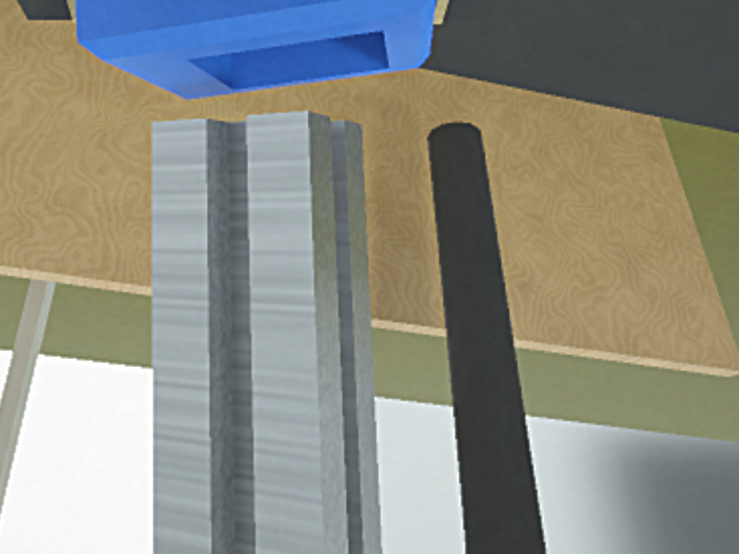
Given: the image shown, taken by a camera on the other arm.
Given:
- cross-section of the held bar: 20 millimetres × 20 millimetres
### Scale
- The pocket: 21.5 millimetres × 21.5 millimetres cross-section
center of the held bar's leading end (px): (262, 123)
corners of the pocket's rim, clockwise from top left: (186, 59), (383, 30), (389, 68), (233, 90)
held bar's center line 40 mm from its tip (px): (271, 463)
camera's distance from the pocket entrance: 8.6 cm
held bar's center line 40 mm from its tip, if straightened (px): (297, 466)
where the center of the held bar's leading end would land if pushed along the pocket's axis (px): (257, 77)

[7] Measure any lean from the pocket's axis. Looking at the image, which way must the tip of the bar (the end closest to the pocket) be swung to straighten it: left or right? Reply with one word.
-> left

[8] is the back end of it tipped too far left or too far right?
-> left

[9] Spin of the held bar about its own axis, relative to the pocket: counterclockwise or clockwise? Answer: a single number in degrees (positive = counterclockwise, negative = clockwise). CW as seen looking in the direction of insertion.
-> 13

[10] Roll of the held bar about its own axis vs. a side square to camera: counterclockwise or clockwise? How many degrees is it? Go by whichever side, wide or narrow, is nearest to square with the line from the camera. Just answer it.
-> counterclockwise, 24°

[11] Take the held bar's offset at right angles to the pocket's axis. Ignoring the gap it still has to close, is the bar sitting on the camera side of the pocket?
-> No

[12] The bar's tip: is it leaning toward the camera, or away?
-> toward

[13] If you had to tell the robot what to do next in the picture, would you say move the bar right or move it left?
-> I'd say move it right.

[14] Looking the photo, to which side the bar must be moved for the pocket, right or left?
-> Right
